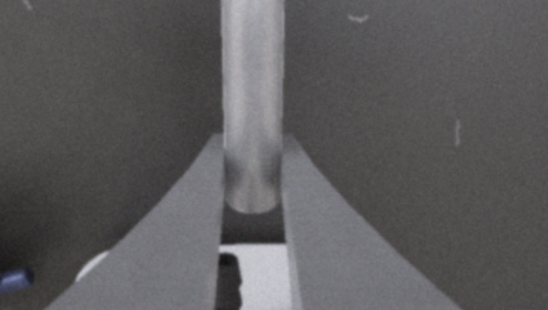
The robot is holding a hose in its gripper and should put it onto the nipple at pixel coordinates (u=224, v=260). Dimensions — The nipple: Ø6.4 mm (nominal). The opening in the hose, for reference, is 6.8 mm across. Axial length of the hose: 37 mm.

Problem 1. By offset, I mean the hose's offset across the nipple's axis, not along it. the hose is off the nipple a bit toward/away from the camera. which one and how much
away, 2.0 mm

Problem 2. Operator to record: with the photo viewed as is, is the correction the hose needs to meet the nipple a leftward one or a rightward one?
Leftward

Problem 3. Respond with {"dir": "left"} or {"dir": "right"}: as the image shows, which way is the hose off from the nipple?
{"dir": "right"}

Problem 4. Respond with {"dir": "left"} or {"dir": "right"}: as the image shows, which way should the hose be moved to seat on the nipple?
{"dir": "left"}
